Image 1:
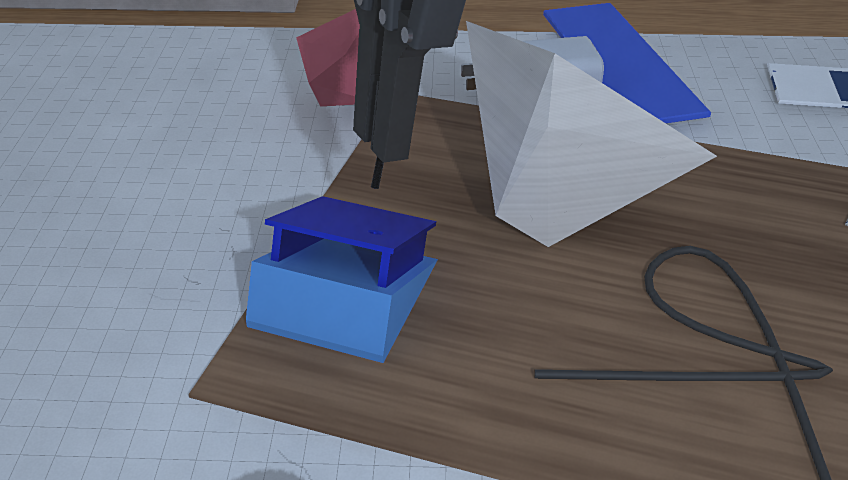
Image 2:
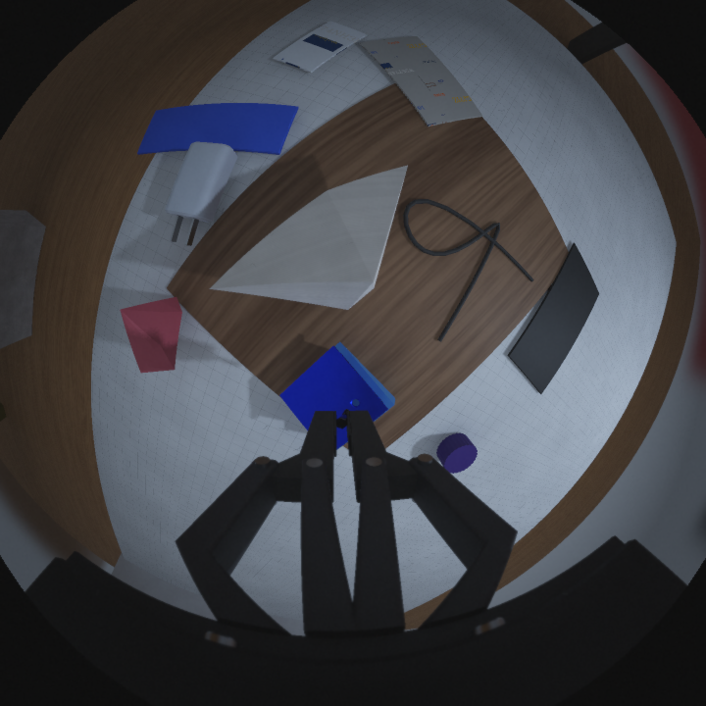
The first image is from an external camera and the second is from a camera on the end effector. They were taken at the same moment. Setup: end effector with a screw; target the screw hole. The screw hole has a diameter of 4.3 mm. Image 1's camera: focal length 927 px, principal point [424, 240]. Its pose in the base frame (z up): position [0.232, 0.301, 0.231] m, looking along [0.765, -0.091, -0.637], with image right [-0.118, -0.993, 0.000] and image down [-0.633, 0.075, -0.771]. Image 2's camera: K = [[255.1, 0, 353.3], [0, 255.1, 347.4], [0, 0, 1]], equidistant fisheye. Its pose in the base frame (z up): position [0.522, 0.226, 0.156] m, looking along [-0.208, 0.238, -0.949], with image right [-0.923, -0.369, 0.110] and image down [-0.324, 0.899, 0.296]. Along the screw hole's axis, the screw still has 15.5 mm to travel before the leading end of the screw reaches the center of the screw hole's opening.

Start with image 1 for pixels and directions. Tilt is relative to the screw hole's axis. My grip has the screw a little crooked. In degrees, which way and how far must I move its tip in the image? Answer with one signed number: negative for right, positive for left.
-3°

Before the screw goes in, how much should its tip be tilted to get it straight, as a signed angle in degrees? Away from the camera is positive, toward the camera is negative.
-6°

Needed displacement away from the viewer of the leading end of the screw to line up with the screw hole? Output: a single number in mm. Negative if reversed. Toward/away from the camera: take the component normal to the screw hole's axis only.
-0.5
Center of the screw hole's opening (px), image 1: [375, 232]
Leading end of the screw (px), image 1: [374, 187]
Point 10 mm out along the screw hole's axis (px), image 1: [379, 204]
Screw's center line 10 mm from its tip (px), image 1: [380, 160]
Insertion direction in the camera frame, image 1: [-0.14, 0.95, 0.26]
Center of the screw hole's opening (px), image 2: [355, 403]
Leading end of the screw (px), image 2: [346, 411]
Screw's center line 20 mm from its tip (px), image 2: [342, 421]
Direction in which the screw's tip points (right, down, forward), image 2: [0.07, 0.04, 1.00]
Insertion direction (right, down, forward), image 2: [0.19, 0.03, 0.98]
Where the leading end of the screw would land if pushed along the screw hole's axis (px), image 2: [352, 406]
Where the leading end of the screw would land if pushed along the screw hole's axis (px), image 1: [368, 230]

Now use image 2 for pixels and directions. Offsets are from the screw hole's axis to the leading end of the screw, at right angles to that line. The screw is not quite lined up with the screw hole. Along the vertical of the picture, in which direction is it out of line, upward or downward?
Downward

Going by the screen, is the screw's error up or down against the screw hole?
The error is down on the screen.

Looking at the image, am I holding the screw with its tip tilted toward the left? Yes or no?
Yes

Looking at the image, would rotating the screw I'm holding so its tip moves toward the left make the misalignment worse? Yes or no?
Yes
